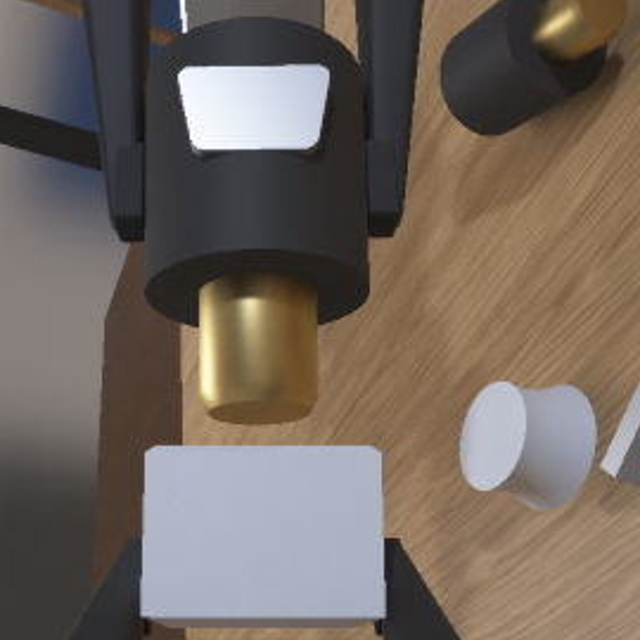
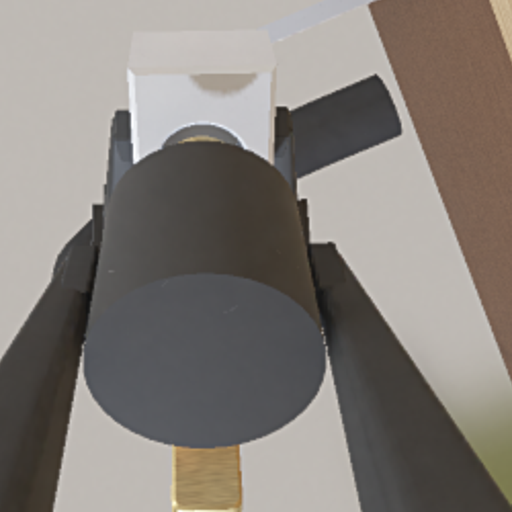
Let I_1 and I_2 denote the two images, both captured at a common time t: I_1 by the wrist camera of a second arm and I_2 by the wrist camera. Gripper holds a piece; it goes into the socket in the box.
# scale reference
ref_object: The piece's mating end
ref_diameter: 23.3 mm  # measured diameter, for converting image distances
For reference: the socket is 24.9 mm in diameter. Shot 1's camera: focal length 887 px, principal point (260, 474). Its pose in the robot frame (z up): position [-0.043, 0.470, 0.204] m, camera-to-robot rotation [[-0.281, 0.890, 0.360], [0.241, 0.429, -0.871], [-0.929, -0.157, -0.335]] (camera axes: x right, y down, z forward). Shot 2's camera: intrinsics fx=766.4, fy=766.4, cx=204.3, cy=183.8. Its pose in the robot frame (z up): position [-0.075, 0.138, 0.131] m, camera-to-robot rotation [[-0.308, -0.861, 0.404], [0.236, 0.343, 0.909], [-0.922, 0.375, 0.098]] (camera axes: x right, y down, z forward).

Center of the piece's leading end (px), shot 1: (259, 413)
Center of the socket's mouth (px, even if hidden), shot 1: (260, 467)
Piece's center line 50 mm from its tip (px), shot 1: (255, 173)
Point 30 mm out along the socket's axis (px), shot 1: (261, 314)
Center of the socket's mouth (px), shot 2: (202, 166)
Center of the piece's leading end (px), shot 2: (201, 170)
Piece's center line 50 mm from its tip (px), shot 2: (203, 299)
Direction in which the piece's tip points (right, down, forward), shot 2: [-0.01, -0.54, 0.84]
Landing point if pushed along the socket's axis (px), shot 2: (200, 148)
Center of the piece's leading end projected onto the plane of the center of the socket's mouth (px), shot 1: (259, 473)
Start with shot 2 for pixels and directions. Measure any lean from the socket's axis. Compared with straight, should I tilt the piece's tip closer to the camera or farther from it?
Farther from the camera.
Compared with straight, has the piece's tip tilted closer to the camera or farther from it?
Closer to the camera.
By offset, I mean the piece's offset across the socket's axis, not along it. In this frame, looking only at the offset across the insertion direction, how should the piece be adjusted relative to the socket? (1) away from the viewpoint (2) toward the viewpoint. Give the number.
1
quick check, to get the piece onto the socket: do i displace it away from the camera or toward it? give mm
away from the camera, 5.6 mm
